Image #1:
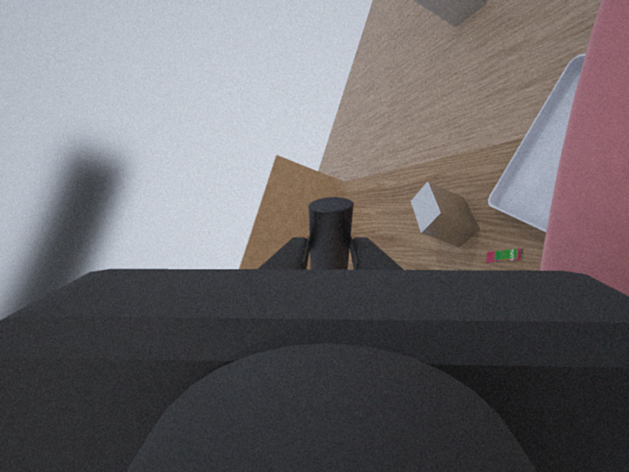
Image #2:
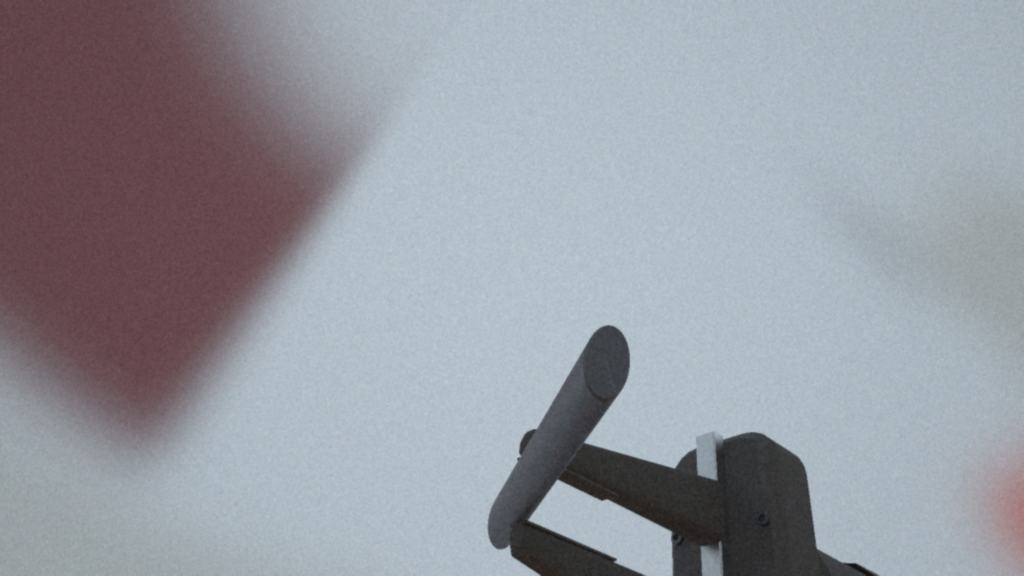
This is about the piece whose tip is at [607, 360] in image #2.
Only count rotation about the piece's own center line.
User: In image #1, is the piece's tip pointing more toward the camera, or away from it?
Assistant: away

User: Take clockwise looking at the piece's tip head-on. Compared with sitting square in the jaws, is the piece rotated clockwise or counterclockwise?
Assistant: clockwise

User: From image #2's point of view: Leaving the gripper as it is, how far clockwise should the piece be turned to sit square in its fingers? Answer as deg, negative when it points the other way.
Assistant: -7.1

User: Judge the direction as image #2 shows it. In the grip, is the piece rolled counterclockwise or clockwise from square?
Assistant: clockwise
